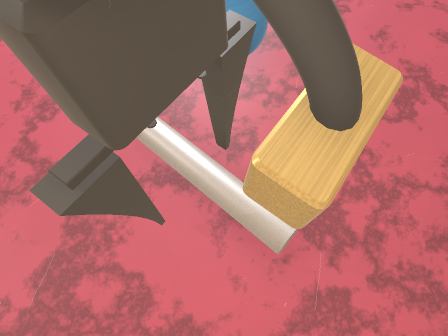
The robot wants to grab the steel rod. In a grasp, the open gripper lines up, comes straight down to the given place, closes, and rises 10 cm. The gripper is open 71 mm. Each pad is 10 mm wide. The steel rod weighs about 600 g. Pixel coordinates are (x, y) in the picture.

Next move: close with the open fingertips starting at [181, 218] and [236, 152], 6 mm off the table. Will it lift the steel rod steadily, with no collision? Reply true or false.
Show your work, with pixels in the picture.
Way in: clear.
The fingers overlap it by 19 mm from their tips.
Width at the pads: 25 mm
Once gripped, the pads press on it about 5° from head-on.
Weight: about 600 g
Center of mass: [209, 177], 2 mm horizontally from the middle of where it's gripped
The pads can hold that.
Answer: true
